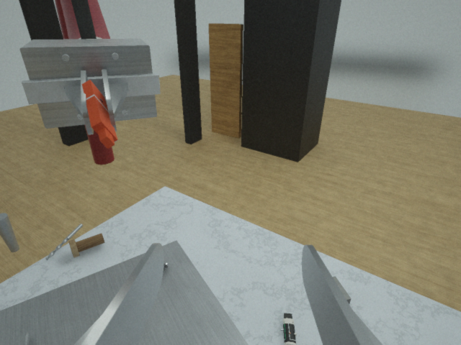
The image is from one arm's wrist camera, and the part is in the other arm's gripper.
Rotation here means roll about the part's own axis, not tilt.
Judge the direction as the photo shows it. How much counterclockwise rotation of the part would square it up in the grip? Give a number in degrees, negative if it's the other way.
-25

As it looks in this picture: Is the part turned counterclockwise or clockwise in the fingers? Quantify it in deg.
Counterclockwise, 25°

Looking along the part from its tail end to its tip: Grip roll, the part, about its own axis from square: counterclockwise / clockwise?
Clockwise
